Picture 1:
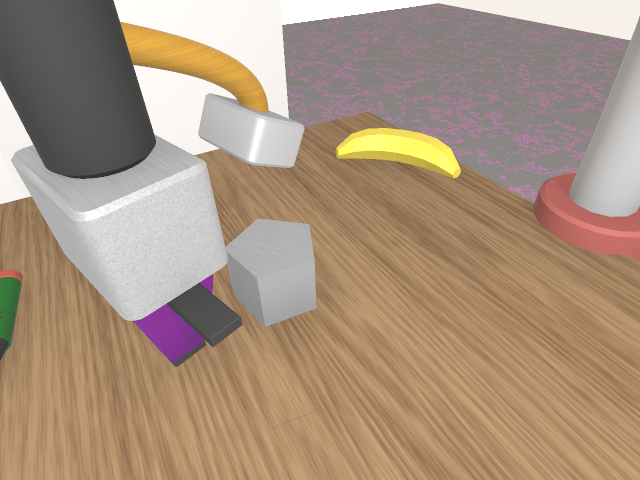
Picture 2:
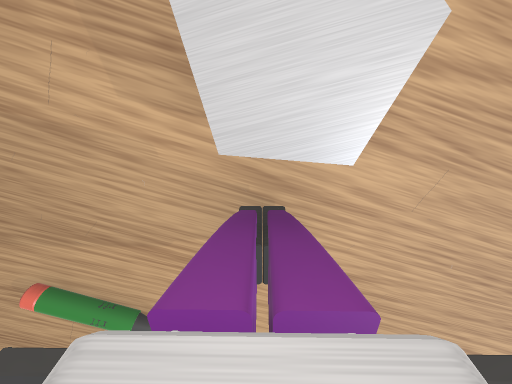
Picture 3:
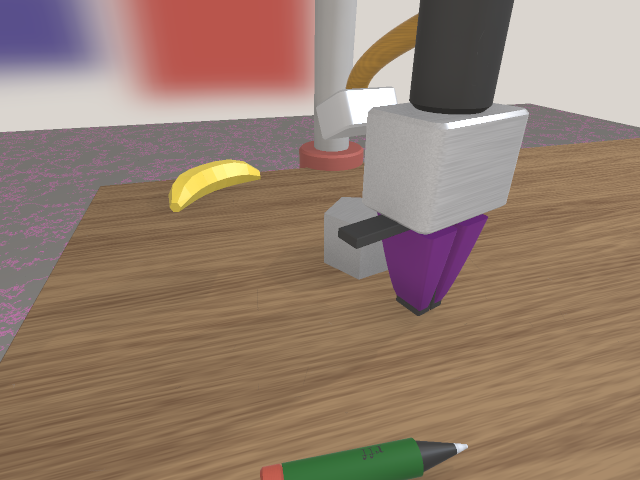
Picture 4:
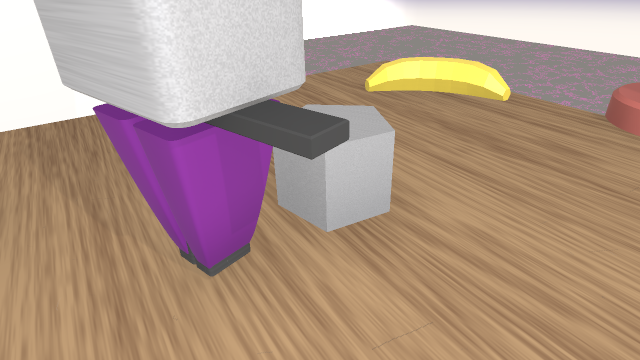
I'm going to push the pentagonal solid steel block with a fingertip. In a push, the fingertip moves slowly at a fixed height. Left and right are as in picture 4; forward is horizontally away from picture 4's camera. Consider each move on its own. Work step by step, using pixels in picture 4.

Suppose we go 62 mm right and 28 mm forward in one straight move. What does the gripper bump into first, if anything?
Path of the gripper's tip: (216, 253) to (357, 212)
Height above the table: 4 mm to 4 mm
After 31 mm, a finger hits the pentagonal solid steel block at (325, 147).
Answer: The pentagonal solid steel block

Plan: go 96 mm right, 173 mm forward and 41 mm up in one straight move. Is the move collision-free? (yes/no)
Path of the gripper's tip: (216, 253) to (388, 58)
Height above the table: 4 mm to 45 mm
After 31 mm, a finger hits the pentagonal solid steel block at (304, 138).
Answer: no

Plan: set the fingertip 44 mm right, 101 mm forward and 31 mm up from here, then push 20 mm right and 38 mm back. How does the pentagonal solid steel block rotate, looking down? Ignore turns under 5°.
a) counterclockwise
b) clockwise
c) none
Center of mass: (334, 161)
Path: (319, 104) to (357, 126)
Looking along the push, its line passes 17 mm left of the center of mass.
Pushing on the left turns it clockwise.
Answer: b

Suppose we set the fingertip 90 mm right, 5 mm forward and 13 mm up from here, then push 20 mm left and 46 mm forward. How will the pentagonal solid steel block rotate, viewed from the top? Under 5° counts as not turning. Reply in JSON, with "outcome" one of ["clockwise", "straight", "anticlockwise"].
Center of mass: (334, 161)
Path: (433, 216) to (371, 166)
Looking along the push, its line passes 18 mm right of the center of mass.
Pushing on the right turns it counterclockwise.
Answer: {"outcome": "anticlockwise"}

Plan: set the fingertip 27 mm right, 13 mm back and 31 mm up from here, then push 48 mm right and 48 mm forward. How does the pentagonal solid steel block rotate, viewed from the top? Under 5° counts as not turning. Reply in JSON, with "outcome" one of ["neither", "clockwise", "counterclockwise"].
Center of mass: (334, 161)
Path: (269, 205) to (386, 145)
Looking along the push, its line passes 26 mm right of the center of mass.
Pushing on the right turns it counterclockwise.
Answer: {"outcome": "counterclockwise"}
